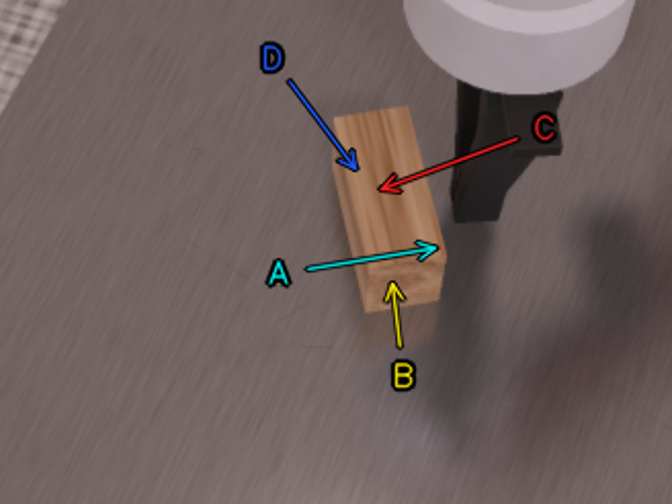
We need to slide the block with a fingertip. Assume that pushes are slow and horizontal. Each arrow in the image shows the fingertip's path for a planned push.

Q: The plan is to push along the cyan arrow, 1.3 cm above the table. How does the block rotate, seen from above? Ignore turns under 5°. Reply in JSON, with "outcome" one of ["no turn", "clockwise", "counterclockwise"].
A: {"outcome": "counterclockwise"}
